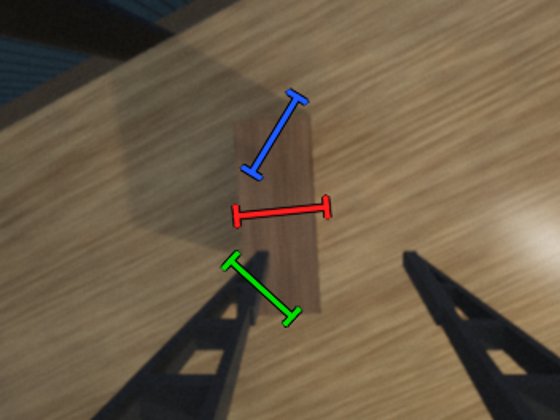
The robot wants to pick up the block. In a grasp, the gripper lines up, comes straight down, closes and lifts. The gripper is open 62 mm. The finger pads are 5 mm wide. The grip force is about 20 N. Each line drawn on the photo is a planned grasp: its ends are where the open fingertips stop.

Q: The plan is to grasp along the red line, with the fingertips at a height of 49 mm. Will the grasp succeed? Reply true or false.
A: true
